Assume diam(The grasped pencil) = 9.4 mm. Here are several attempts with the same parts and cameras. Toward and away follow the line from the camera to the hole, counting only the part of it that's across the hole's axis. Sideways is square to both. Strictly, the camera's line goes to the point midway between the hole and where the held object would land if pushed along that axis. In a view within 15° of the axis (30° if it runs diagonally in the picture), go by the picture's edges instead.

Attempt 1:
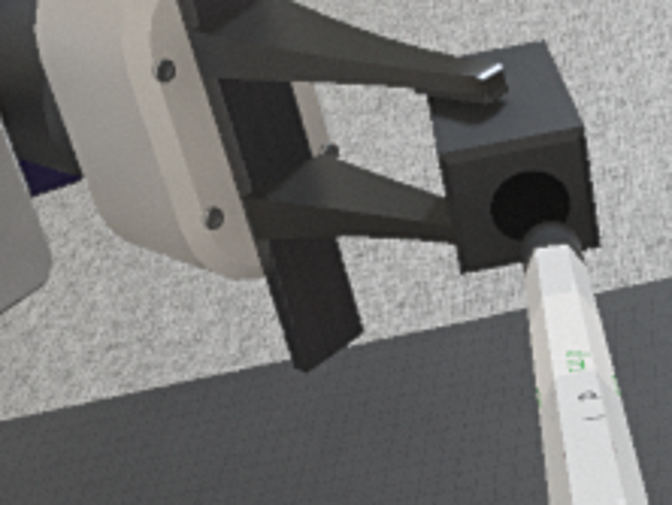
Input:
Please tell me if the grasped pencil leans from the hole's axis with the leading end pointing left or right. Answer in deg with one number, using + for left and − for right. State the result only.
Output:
-2.6
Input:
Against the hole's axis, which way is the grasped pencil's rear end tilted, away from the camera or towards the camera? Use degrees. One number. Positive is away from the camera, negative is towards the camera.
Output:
-12.3
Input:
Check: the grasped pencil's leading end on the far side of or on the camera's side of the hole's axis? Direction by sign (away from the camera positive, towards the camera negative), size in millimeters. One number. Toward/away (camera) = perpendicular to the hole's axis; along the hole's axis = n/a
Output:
5
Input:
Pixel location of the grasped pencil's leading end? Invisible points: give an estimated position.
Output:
(550, 247)
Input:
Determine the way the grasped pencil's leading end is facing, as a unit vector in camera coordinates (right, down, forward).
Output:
[0.01, -0.21, 0.98]

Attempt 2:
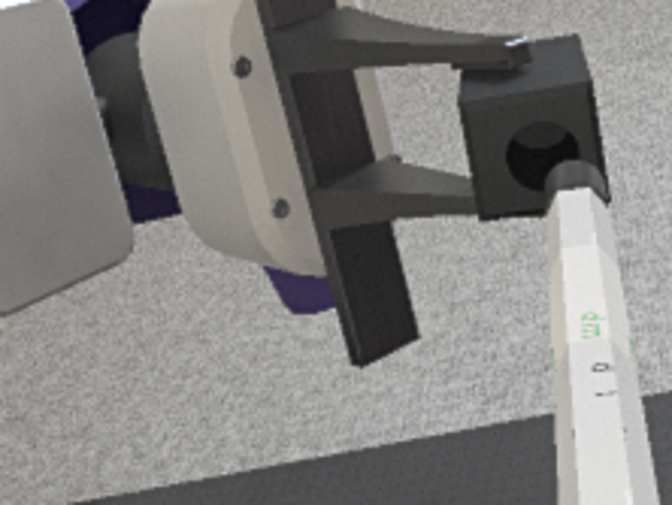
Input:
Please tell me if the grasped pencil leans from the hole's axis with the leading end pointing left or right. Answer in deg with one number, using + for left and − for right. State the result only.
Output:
-1.6
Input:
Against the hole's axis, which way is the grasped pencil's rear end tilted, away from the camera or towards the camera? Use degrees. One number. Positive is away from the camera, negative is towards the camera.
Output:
3.0
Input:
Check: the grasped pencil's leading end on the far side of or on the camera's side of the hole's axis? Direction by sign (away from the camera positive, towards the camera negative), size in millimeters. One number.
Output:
-2
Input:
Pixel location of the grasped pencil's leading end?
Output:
(574, 186)
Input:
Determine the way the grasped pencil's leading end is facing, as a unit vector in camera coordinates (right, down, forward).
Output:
[0.05, -0.32, 0.95]

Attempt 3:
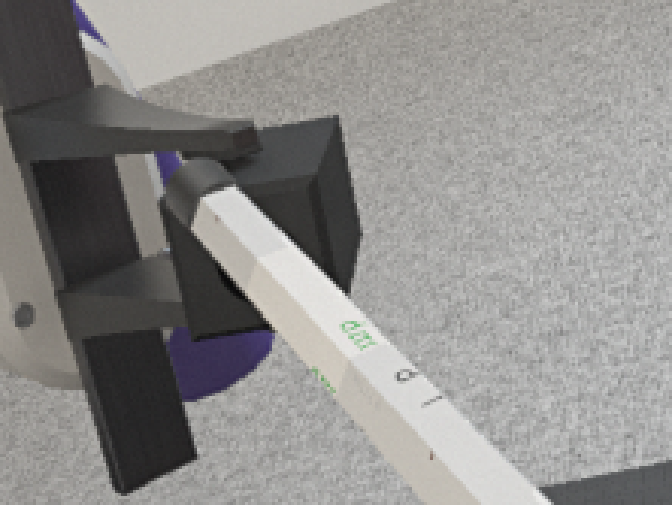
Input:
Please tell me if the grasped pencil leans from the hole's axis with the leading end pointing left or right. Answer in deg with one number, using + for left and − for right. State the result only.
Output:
31.0
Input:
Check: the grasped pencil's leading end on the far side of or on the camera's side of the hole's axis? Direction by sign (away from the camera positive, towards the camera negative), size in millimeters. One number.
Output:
-7
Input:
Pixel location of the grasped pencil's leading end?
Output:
(194, 186)
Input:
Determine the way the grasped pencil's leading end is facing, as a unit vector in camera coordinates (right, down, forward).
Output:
[-0.52, -0.33, 0.79]

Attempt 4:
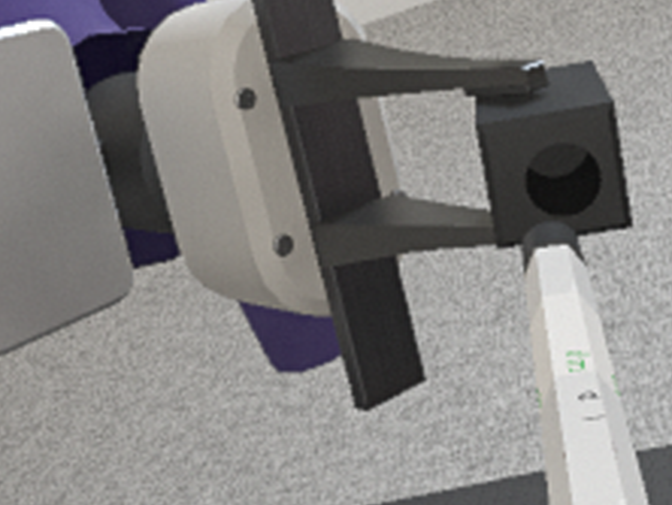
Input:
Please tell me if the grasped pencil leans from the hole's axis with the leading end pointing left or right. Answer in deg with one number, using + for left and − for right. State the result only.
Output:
0.0
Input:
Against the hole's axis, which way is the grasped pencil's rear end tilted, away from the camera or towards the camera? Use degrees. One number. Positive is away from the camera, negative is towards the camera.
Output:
0.0
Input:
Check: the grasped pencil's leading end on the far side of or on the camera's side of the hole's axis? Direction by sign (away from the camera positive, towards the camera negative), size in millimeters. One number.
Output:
6
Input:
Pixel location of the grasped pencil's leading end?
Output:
(550, 247)
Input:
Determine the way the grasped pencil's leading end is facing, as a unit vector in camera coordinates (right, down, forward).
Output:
[0.01, -0.21, 0.98]

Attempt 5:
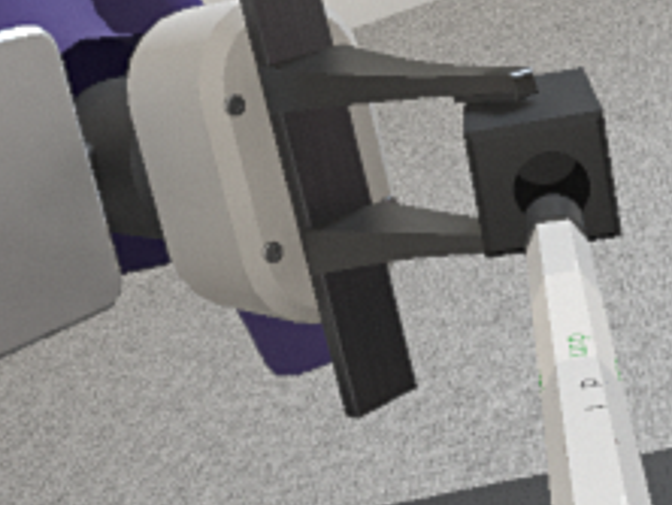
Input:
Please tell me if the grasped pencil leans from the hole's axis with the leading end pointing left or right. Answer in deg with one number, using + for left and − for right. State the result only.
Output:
-0.7
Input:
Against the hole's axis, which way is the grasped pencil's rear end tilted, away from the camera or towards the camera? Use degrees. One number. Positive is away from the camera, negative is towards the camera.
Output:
2.6
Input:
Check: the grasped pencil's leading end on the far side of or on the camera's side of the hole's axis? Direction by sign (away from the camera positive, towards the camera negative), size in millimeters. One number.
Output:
1
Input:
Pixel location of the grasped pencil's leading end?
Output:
(552, 221)
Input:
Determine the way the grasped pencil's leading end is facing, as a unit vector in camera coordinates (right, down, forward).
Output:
[0.01, -0.26, 0.97]

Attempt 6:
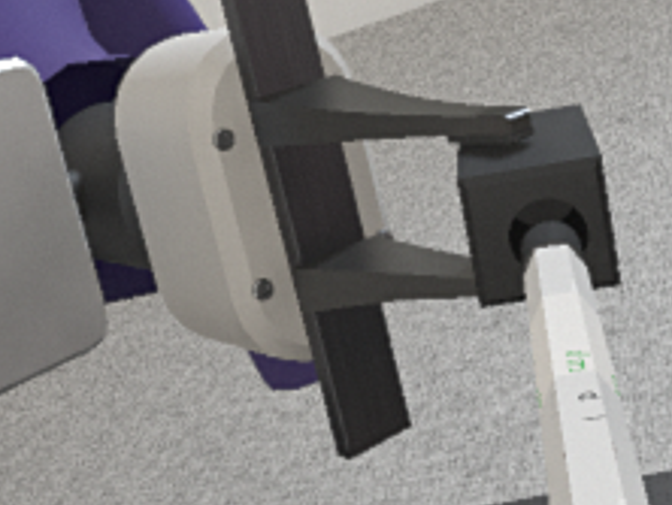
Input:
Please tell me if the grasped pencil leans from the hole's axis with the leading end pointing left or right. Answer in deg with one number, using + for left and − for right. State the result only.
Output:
0.0
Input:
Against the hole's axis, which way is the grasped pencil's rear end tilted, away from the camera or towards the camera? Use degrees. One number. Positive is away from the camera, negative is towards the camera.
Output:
0.0
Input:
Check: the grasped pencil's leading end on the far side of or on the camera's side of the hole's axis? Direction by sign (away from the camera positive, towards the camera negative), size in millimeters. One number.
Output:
0
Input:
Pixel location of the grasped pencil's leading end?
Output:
(550, 247)
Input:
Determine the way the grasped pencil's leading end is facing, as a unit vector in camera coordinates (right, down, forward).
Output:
[0.01, -0.21, 0.98]

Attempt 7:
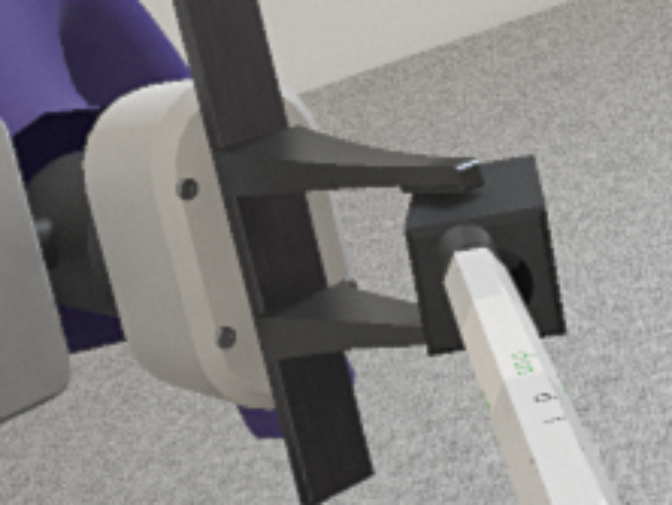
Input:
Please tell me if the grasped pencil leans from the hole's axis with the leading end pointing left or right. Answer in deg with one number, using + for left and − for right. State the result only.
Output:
8.1
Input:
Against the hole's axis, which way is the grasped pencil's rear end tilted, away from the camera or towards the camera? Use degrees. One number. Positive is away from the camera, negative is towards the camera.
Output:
2.1
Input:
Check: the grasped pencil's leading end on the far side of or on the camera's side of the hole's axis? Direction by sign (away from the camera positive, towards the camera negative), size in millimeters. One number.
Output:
-9
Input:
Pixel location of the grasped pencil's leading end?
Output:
(464, 251)
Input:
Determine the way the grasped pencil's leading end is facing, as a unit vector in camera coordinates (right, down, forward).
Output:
[-0.13, -0.21, 0.97]

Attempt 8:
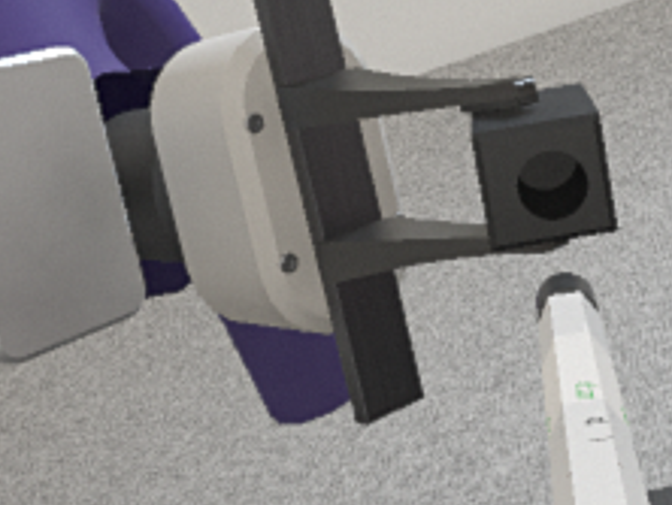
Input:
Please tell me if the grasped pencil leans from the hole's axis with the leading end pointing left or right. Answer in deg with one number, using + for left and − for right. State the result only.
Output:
-1.4
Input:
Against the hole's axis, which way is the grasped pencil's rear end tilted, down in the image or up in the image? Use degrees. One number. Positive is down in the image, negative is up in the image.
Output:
-1.7
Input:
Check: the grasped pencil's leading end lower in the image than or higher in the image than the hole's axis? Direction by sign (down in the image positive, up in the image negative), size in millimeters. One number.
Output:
12
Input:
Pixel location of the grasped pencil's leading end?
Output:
(565, 299)
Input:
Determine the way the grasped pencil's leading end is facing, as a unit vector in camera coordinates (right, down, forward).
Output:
[0.03, -0.12, 0.99]
